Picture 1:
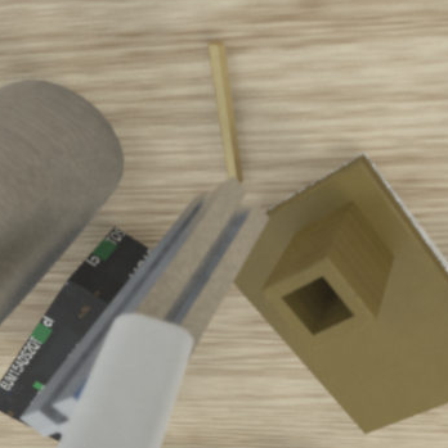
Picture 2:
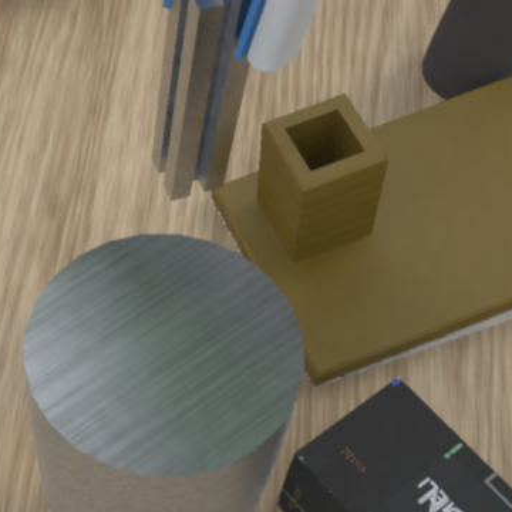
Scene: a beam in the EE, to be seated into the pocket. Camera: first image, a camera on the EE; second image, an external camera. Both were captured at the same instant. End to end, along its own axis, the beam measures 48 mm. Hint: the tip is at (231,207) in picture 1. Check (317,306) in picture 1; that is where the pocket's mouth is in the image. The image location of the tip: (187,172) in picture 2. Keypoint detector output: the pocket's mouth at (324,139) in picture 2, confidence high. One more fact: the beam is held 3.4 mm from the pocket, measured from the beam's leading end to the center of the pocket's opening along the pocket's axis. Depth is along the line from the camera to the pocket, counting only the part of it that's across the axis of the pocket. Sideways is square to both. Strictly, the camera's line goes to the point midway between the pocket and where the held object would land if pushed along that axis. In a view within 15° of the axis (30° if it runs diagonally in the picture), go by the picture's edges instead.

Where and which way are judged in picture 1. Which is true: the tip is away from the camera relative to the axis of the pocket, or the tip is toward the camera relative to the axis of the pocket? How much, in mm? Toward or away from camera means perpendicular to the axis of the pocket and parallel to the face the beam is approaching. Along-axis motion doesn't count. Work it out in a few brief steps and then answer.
Picture 1: tip at (231,207), pocket at (317,306)
Picture 2: tip at (187,172), pocket at (324,139)
Let g be the gap along the axis, d the offset away from picture 1's camera, and s the offset to the right in picture 1
s ≈ -23.6 mm
In picture 1 it looks -10.3 mm out along the axis: 0.64 g + 0.76 d + 0.12 s = -10.3
In picture 2 it looks -8.3 mm out along the axis: 0.62 g - 0.41 d + 0.66 s = -8.3
Solving: g = 3.4 mm, d = -12.7 mm
=> 12.7 mm toward

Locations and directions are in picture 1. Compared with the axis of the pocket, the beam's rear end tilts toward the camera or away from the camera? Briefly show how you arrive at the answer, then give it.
Tip at (231,207)
20 mm back along its center line: (183,279)
If it were straight, that would be at (181,267)
The difference has a component of 10.0 px away from the camera
At about 4.95 px/mm, that's 10.0 / 4.95 = 2.0 mm
Its rear end leans asin(2.0 / 20) = 6° that way, so its tip points toward the camera
=> away

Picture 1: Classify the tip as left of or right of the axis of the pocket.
left

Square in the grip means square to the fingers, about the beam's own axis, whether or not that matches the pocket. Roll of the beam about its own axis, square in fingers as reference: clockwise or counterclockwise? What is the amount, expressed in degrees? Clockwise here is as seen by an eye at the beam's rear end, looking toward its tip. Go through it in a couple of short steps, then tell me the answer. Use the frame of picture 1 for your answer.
Across its tip, its midline runs from (213,187) to (249,228)
Square in the fingers, that would run from (206,194) to (256,221)
So it's rolled about 28° clockwise
=> 28° clockwise

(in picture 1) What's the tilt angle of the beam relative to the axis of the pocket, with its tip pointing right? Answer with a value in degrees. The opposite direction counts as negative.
-3

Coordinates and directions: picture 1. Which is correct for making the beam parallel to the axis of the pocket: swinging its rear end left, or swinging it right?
left

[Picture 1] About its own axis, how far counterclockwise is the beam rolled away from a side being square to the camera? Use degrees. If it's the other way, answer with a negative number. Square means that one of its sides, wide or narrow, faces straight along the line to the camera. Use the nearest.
-22

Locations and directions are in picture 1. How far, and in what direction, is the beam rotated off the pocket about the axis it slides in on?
2 degrees clockwise

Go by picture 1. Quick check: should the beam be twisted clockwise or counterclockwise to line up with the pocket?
counterclockwise
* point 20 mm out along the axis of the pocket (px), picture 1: (287,375)
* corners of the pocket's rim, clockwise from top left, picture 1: (280,297), (322,275), (355,315), (313,335)
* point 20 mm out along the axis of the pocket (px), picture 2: (335,65)
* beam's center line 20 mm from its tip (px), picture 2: (198,101)
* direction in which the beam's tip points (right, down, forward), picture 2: [-0.01, 0.45, 0.89]
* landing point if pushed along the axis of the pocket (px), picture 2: (187,183)
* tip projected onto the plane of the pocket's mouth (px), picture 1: (238,199)

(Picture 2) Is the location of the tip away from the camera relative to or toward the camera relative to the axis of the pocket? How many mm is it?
11.1 mm toward
